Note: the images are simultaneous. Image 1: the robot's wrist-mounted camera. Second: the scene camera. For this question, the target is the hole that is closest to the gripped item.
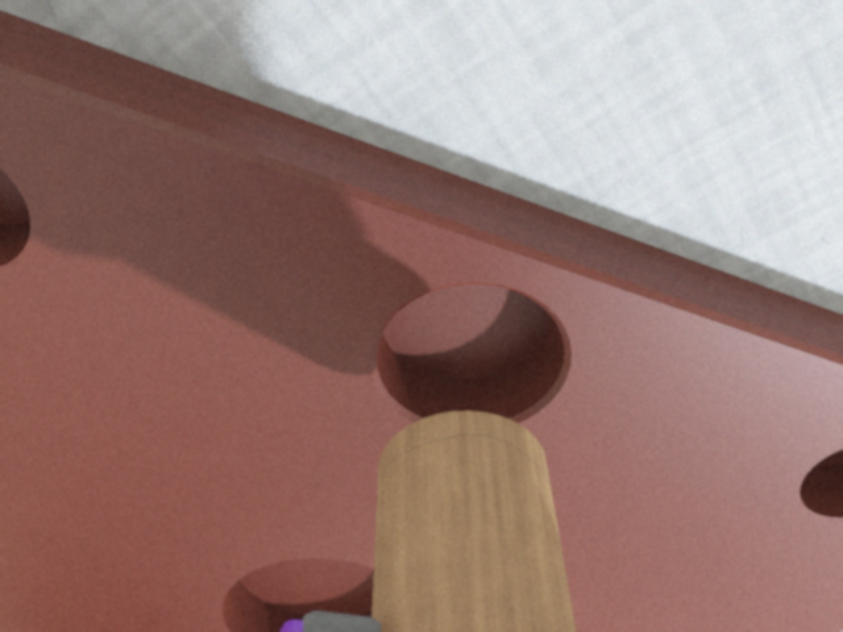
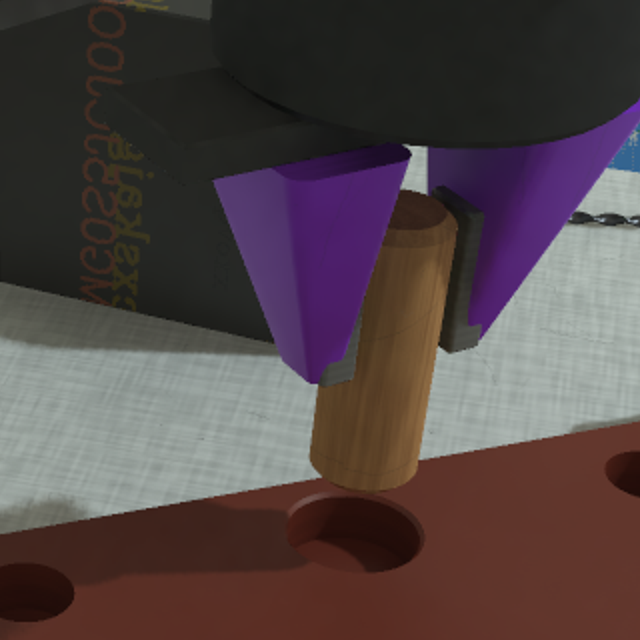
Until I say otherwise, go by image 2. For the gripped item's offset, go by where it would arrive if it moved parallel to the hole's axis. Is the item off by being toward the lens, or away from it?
Toward the lens, 2.2 mm.
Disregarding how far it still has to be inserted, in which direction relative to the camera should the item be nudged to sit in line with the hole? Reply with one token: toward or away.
away
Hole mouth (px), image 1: [470, 364]
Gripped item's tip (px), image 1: [461, 457]
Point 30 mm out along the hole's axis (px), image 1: [489, 571]
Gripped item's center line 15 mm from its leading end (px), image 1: [469, 573]
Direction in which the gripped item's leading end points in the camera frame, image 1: [-0.01, -0.61, 0.79]
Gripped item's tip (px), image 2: [361, 470]
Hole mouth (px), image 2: [353, 530]
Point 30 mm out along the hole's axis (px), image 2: [375, 385]
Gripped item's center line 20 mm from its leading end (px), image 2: [376, 369]
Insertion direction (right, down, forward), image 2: [-0.04, 0.77, 0.64]
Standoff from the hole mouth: 14.3 mm
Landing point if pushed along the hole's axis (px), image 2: [351, 537]
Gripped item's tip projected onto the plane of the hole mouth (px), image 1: [455, 371]
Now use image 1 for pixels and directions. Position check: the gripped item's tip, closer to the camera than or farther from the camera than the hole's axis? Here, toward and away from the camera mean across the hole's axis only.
Farther
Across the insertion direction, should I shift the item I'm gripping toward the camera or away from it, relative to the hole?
I should shift it toward the camera.
